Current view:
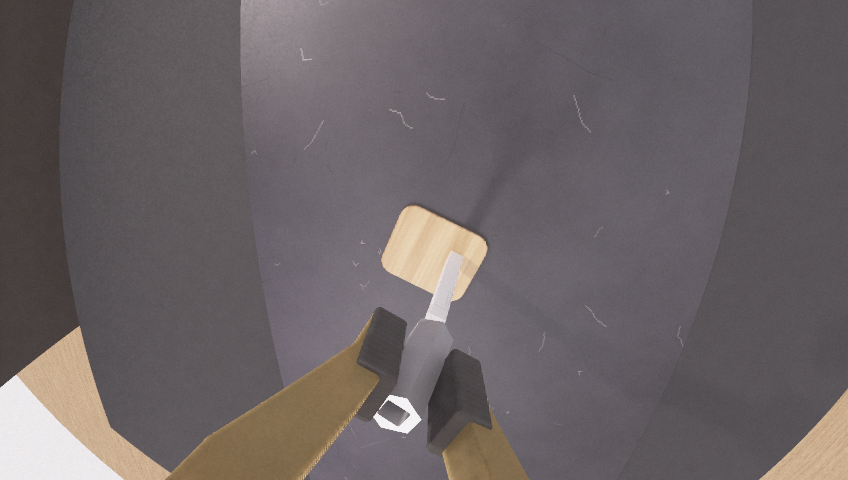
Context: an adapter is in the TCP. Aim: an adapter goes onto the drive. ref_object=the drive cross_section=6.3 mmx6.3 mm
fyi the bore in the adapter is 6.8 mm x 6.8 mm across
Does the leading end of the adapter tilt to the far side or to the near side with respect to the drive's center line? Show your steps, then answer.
Leading end at (431, 335)
30 mm back along its center line: (402, 395)
If it were straight, that would be at (410, 400)
The difference has a component of 2.7 px to the near side
At about 2.54 px/mm, that's 2.7 / 2.54 = 1.1 mm
Its back end leans asin(1.1 / 30) = 2° that way, so its leading end points to the far side
Answer: Far side
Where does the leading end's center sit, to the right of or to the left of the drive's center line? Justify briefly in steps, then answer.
Leading end at (431, 335), drive at (433, 325)
Gap along the axis ≈ 7.4 mm
Pushed straight on, it lands at (435, 323)
Its miss has a component of 1.9 px right
Scale that way ≈ 2.96 px/mm
Offset = 1.9 / 2.96 = 0.6 mm
Answer: Right
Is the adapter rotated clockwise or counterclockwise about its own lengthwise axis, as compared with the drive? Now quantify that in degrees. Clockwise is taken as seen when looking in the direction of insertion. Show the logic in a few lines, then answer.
Across its leading end, its midline runs from (415, 325) to (447, 346)
Matched to the drive, that would run from (414, 326) to (448, 344)
So it's rolled about 7° clockwise
Answer: Clockwise, 7°
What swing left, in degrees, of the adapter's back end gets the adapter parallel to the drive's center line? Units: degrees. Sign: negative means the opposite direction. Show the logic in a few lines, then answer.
Leading end at (431, 335)
30 mm back along its center line: (402, 395)
If it were straight, that would be at (410, 400)
The difference has a component of 9.4 px left
At about 3.82 px/mm, that's 9.4 / 3.82 = 2.5 mm
Its back end leans asin(2.5 / 30) = 5° that way, so its leading end points right
Answer: -5
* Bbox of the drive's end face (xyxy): [423, 316, 443, 333]
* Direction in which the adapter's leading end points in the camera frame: [0.27, -0.32, 0.91]
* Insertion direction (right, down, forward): [0.20, -0.38, 0.90]
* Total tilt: 5°
